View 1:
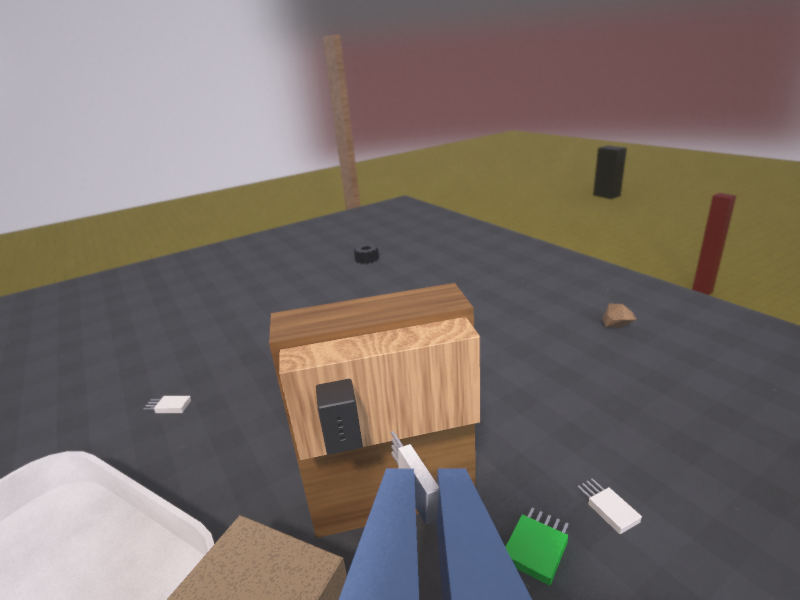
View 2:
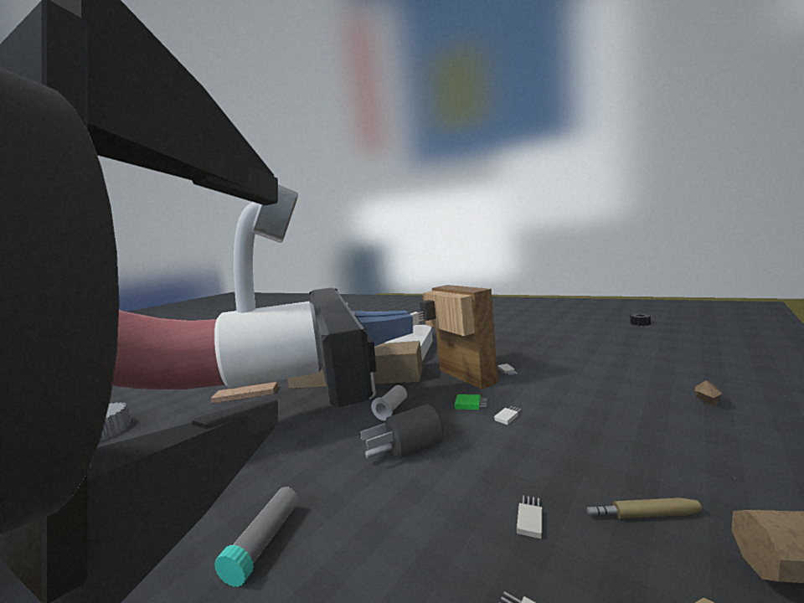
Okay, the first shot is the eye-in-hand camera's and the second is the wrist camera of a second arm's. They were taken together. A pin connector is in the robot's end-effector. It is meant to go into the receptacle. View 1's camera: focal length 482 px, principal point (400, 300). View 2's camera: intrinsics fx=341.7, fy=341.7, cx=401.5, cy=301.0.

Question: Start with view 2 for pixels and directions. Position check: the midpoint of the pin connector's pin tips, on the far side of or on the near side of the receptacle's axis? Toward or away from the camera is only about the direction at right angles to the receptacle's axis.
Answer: Near side
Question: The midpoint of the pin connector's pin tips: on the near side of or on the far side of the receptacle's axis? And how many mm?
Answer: 13.2 mm to the near side
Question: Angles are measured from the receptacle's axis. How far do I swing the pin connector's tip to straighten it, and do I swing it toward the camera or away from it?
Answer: 12.1°, toward the camera
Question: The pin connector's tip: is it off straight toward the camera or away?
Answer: Away, by 12.1°.
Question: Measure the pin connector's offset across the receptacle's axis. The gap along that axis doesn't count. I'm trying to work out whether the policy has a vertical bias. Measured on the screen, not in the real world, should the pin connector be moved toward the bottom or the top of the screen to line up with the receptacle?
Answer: Top
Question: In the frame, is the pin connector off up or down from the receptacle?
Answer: down
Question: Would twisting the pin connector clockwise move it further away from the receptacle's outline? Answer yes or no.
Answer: Yes
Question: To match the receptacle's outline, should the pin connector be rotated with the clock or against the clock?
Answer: against
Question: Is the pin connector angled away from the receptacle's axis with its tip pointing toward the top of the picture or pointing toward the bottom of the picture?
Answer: Up
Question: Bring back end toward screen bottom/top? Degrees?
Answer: Toward screen top, 4.8°
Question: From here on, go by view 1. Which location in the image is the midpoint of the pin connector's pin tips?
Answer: (392, 442)
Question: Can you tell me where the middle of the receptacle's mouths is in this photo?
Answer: (341, 428)
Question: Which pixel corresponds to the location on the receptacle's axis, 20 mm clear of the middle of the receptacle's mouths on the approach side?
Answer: (348, 479)
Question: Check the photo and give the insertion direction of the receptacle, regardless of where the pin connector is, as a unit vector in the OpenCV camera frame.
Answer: [-0.21, -0.43, 0.88]
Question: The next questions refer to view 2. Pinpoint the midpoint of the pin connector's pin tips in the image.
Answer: (423, 315)
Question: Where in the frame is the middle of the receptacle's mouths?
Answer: (423, 311)
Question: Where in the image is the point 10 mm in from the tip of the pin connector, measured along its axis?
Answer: (415, 318)
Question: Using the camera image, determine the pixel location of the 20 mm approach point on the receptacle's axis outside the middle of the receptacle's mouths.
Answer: (406, 315)
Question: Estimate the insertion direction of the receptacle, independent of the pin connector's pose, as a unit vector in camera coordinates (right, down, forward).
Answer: [0.87, -0.18, 0.47]
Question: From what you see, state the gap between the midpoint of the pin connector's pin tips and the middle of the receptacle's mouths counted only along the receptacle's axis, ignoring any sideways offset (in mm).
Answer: 9.3
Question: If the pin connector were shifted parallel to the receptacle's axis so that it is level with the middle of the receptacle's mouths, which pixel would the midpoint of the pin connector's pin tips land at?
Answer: (430, 313)
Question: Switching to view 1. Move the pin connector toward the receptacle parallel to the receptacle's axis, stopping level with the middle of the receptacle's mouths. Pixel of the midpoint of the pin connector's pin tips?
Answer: (386, 421)
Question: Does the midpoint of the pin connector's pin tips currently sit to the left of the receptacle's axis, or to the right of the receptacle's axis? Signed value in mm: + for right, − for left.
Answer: 13.8
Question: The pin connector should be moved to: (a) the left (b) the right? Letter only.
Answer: a
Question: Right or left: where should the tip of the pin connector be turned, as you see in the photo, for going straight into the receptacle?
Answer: right
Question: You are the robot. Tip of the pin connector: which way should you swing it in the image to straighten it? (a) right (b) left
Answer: a
